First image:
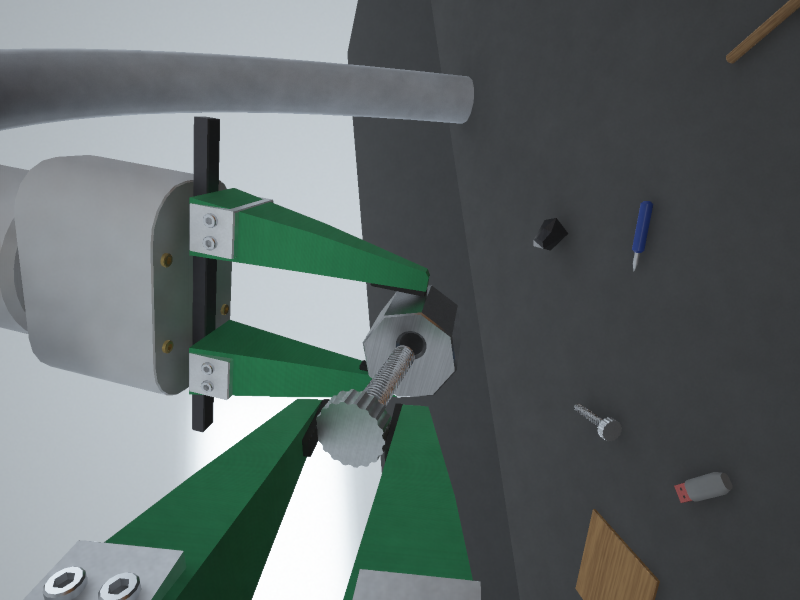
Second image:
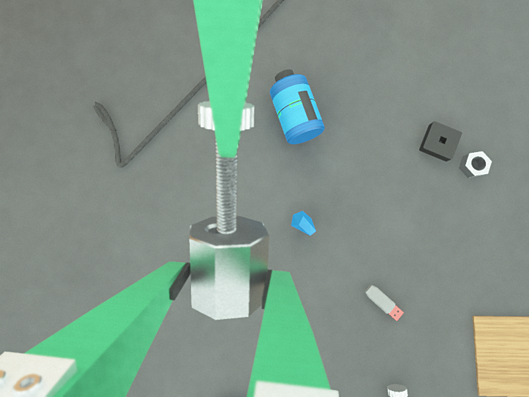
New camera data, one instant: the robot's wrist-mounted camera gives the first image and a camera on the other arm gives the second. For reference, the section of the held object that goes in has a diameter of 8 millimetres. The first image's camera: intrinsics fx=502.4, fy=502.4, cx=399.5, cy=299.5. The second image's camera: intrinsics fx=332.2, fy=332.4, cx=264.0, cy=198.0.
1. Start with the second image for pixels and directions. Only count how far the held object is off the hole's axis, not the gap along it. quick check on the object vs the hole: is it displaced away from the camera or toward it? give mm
toward the camera, 2.5 mm

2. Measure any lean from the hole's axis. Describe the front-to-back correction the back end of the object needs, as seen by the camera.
Leaning away from the camera

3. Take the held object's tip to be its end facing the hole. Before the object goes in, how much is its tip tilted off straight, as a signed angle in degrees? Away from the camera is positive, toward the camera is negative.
+7°

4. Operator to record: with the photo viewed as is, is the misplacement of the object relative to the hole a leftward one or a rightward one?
Rightward
